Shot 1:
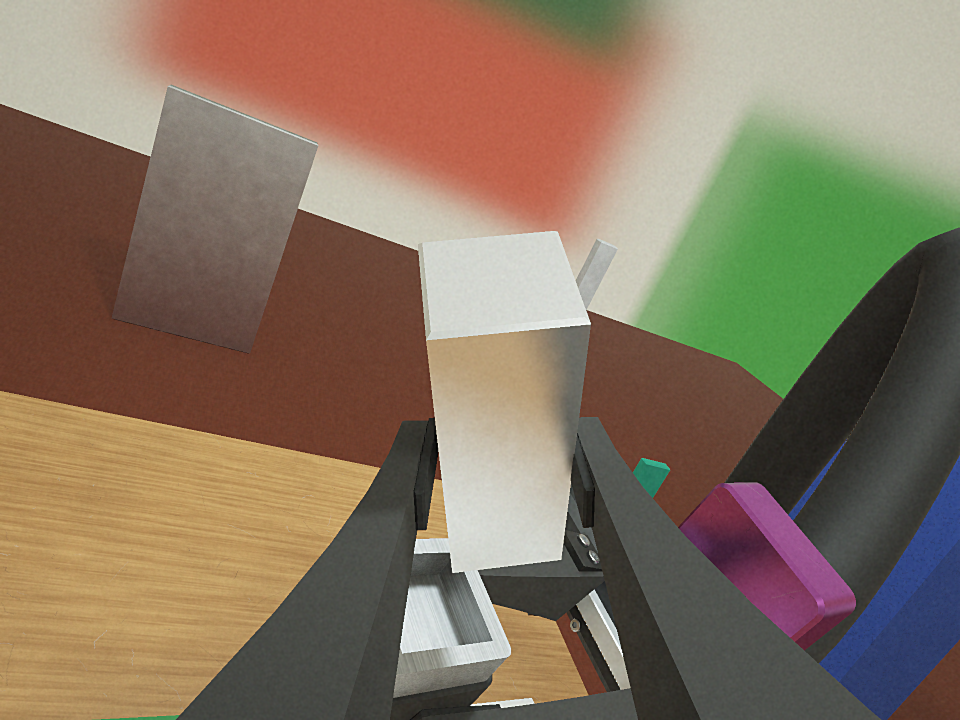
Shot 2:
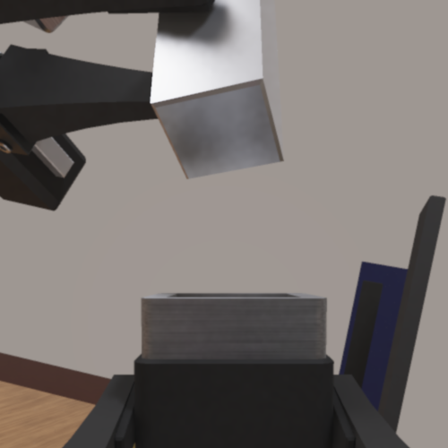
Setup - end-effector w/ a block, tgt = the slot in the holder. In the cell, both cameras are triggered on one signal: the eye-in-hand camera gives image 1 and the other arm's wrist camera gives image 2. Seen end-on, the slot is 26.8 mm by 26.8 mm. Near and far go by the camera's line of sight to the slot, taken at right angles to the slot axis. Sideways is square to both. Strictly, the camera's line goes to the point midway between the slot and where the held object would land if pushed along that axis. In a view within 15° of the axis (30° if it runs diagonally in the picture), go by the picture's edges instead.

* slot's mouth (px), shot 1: x=431, y=597
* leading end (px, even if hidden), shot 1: x=499, y=520
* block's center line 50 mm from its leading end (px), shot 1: x=498, y=366
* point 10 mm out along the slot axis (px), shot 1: x=449, y=574
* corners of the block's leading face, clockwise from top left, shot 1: x=447, y=485, x=538, y=475, x=556, y=558, x=455, y=570
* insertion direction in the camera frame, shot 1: [-0.48, 0.75, 0.46]
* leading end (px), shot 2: x=221, y=136
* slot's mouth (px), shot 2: x=232, y=295
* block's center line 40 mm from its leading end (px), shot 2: x=222, y=19
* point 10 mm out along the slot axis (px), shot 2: x=232, y=249
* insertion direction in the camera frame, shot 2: [0.00, 1.00, 0.08]
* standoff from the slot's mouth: 34.6 mm
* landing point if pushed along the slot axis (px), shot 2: x=221, y=295
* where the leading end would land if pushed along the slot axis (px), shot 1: x=431, y=607

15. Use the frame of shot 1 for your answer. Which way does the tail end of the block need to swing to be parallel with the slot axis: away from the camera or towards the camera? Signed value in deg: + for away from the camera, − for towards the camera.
27

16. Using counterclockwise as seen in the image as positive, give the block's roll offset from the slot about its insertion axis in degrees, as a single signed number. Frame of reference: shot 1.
-15

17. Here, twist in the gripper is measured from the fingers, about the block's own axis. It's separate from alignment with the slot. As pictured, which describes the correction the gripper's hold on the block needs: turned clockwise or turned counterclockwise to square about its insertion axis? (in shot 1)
It needs to be turned clockwise.

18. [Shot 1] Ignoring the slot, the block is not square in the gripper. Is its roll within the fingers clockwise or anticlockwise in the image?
Anticlockwise

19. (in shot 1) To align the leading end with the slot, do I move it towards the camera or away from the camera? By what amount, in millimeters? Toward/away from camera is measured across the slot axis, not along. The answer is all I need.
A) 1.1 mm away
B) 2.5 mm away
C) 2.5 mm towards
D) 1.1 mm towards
B

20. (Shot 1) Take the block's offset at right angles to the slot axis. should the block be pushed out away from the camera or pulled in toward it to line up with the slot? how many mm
pushed out away from the camera, 2.5 mm

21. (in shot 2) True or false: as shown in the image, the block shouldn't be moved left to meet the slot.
True
